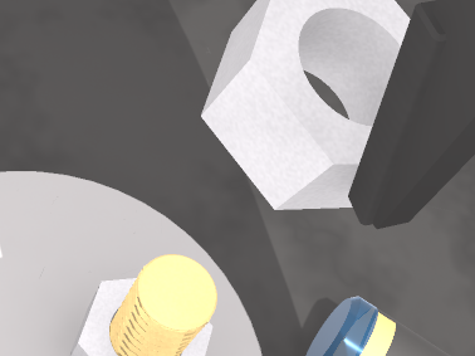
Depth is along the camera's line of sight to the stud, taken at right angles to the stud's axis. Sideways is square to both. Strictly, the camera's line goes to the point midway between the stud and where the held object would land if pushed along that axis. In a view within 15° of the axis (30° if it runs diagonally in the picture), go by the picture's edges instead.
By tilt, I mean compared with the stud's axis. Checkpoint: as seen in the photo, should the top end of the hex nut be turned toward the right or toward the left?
left

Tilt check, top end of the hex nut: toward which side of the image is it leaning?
Right

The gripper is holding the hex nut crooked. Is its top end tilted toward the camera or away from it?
toward

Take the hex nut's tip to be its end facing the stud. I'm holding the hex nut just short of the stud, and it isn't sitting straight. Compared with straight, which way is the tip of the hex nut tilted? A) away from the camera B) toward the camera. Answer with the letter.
A

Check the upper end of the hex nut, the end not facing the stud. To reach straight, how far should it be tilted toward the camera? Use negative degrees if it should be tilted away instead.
-3°
